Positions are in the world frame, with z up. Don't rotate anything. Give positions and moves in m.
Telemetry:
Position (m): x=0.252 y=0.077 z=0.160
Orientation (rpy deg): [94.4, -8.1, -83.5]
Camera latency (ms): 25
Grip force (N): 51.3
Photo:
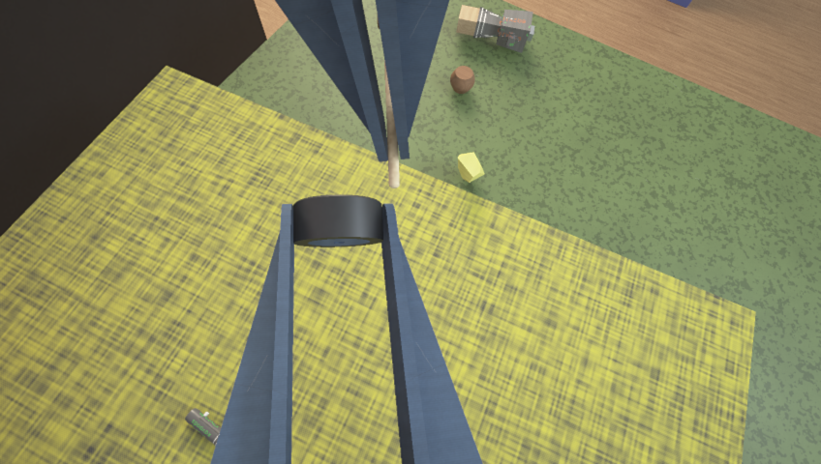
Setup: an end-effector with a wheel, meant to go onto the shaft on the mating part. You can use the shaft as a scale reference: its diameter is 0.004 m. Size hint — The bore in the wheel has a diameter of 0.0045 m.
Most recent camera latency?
25 ms
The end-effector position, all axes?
x=0.252 y=0.077 z=0.160
